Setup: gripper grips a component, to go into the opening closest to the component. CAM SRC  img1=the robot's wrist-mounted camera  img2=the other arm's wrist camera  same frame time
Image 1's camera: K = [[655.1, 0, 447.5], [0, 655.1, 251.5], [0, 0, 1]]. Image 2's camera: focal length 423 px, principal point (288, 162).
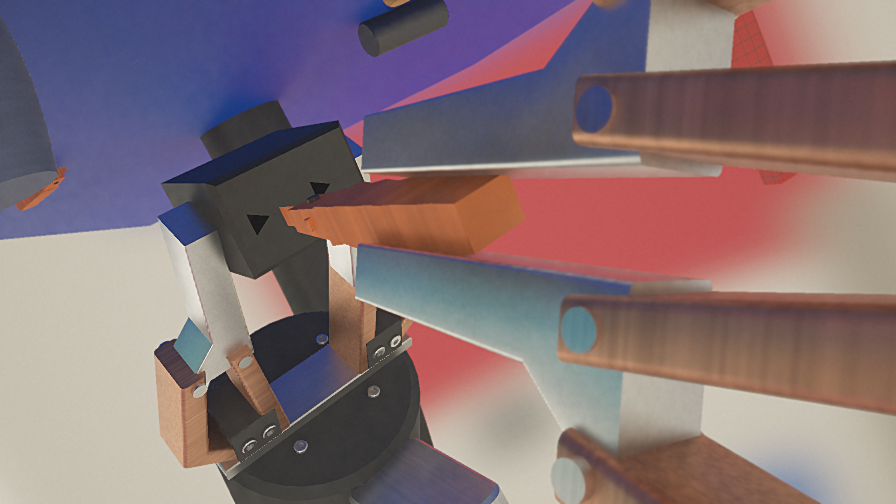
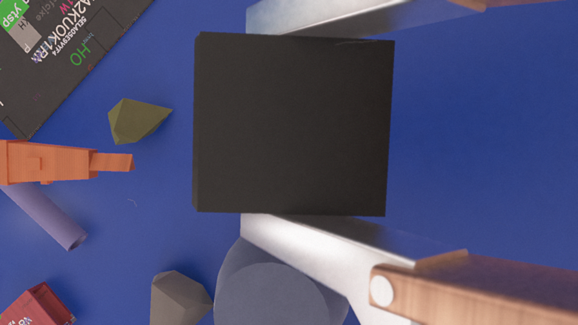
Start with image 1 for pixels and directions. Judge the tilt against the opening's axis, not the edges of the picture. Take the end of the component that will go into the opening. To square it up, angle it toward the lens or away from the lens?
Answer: Toward the lens
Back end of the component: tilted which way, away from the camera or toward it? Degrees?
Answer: Toward the camera, 2°
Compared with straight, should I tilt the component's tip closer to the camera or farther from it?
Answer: Closer to the camera.
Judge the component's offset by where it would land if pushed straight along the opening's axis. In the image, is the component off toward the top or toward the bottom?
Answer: Top
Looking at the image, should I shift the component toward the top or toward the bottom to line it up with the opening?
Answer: Shift it toward the bottom of the image.
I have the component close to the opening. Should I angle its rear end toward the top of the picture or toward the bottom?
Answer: Bottom
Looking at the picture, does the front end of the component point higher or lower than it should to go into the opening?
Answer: lower
